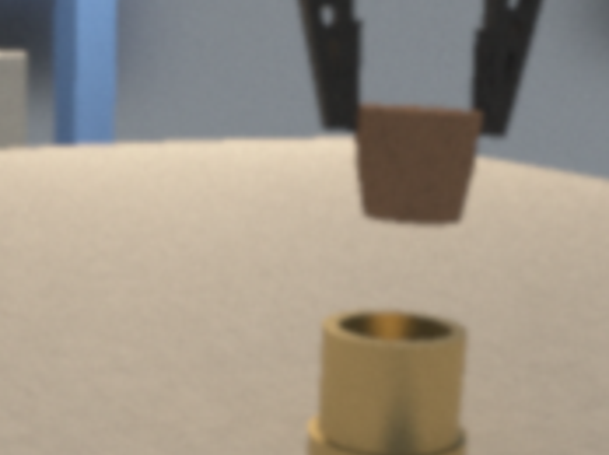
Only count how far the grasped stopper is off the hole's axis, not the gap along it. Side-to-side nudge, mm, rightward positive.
-2 mm
